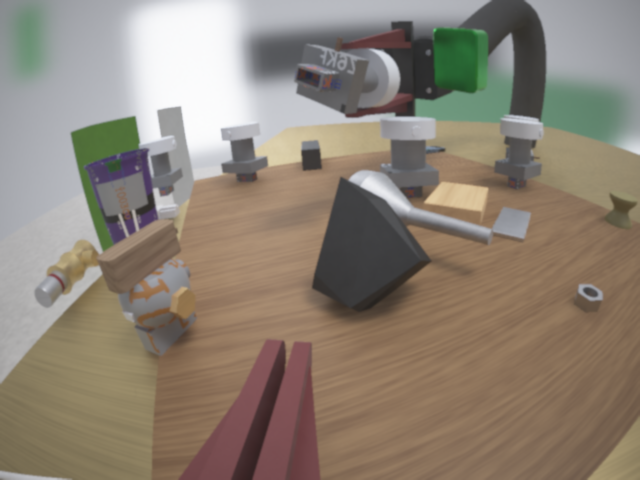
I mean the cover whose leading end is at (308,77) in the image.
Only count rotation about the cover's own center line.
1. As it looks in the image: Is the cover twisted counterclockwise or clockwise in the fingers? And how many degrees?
Clockwise, 16.1°
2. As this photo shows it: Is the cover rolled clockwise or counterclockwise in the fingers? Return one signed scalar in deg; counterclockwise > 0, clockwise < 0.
-16.1
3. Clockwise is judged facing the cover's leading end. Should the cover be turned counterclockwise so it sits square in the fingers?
Yes
